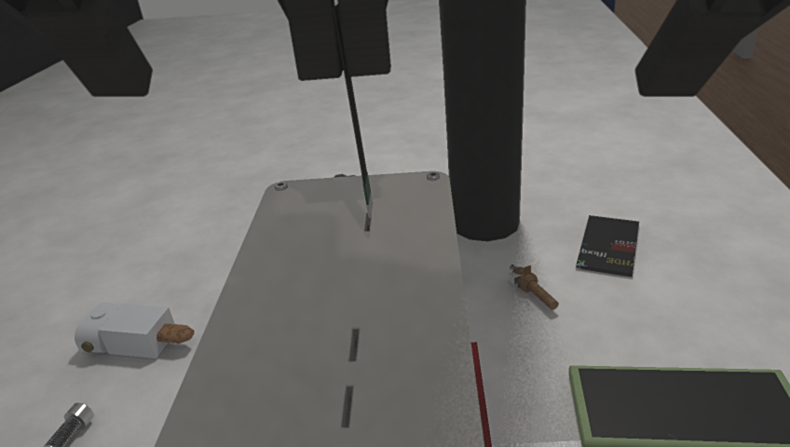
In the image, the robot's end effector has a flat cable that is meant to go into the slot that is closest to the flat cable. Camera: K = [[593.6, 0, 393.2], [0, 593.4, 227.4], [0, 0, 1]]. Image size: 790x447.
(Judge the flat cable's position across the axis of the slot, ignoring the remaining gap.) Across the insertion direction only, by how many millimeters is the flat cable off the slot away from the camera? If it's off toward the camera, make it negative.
-9.4 mm
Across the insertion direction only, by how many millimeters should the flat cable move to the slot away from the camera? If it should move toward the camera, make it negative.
+9.4 mm
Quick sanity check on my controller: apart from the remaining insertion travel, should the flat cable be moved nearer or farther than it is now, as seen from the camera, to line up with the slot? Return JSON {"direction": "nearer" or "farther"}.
{"direction": "farther"}
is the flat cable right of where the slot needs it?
yes
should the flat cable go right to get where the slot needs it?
no
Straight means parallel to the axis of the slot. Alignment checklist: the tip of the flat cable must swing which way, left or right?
left
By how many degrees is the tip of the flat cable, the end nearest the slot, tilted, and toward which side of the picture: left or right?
3° to the right
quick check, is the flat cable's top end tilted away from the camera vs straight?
yes
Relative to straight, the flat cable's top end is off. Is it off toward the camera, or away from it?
away
